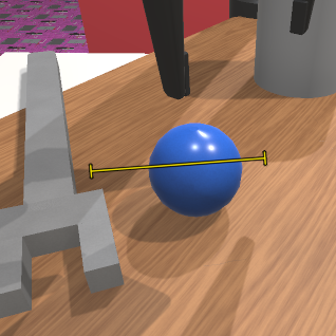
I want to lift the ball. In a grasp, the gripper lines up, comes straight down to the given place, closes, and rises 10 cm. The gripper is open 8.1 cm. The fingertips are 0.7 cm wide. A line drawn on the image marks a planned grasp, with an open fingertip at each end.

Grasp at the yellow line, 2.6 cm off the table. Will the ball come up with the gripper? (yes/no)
yes
